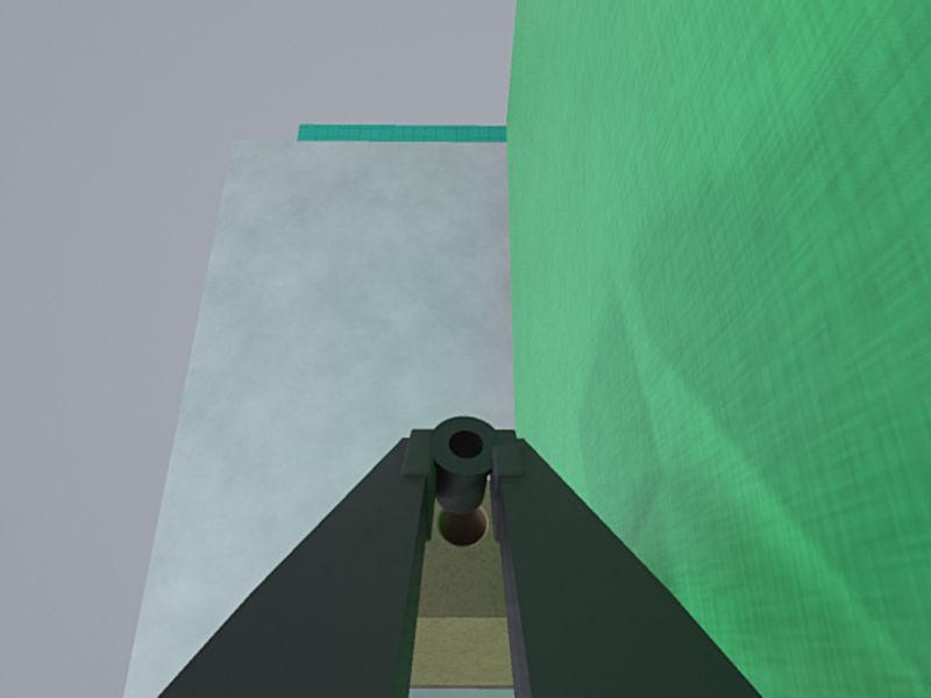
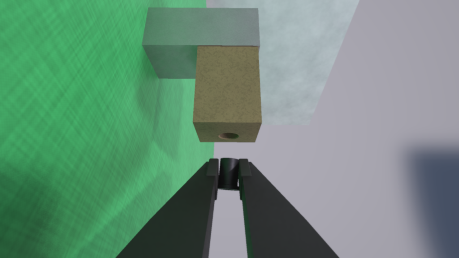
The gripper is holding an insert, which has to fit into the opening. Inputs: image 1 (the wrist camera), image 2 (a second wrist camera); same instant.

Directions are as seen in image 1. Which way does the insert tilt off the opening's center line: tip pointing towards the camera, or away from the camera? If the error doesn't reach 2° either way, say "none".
towards

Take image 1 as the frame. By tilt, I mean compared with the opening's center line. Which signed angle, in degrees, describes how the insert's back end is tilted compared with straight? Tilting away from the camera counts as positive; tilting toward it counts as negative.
+3°

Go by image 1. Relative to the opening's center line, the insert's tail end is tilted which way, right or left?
right

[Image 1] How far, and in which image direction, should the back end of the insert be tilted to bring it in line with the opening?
4° to the left
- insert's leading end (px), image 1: (459, 492)
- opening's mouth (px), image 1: (462, 522)
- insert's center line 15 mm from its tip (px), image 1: (465, 450)
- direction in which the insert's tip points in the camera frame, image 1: [-0.08, 0.72, 0.69]
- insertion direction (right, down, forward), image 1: [-0.01, 0.68, 0.73]
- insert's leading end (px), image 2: (229, 159)
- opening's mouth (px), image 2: (228, 136)
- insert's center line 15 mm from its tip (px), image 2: (227, 185)
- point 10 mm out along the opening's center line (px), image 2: (228, 152)
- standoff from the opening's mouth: 14.4 mm
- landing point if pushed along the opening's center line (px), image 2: (230, 136)
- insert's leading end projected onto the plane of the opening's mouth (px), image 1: (459, 523)

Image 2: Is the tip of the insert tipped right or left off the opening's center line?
right

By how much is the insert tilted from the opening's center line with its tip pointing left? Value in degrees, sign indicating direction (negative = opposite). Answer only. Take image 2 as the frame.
-4
